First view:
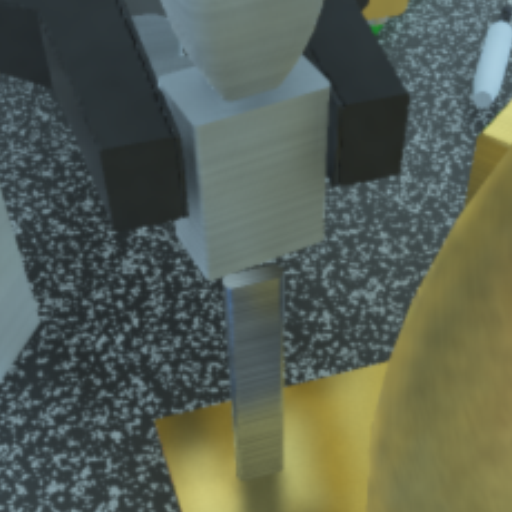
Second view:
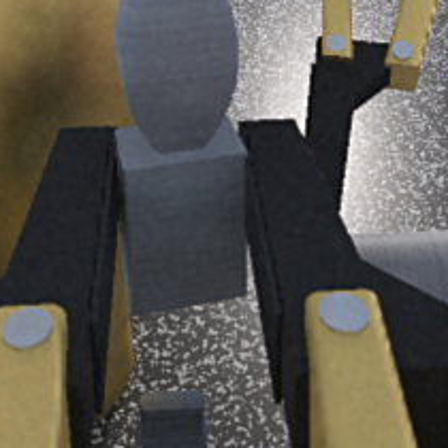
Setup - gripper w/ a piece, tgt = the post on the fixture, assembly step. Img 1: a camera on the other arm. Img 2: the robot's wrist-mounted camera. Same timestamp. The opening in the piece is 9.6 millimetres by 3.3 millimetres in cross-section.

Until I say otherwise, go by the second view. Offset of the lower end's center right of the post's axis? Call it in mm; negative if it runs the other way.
2
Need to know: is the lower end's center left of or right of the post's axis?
Right
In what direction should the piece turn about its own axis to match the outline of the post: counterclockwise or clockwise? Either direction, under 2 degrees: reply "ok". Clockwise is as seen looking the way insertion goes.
Clockwise
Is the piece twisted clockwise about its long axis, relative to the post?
No
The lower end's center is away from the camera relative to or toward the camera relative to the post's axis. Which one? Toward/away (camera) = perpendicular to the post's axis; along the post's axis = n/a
Away
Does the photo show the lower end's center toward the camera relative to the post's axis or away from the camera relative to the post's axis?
Away
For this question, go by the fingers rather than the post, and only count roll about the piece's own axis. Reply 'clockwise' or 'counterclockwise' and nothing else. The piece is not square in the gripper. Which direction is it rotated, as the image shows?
counterclockwise
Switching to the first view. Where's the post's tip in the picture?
(253, 276)
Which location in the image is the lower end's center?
(250, 237)
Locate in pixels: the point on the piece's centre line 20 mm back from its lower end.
(244, 100)
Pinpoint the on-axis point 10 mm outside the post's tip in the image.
(251, 222)
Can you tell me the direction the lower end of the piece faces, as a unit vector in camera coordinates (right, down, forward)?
[-0.02, 0.62, 0.79]
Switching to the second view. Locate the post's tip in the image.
(172, 400)
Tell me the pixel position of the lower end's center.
(183, 281)
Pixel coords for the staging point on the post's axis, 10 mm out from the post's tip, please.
(170, 338)
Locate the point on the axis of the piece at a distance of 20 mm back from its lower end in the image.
(179, 155)
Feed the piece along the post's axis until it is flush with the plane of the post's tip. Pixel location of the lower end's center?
(185, 359)
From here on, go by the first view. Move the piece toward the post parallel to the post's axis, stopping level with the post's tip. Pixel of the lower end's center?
(252, 310)
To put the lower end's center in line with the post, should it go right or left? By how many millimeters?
0 mm
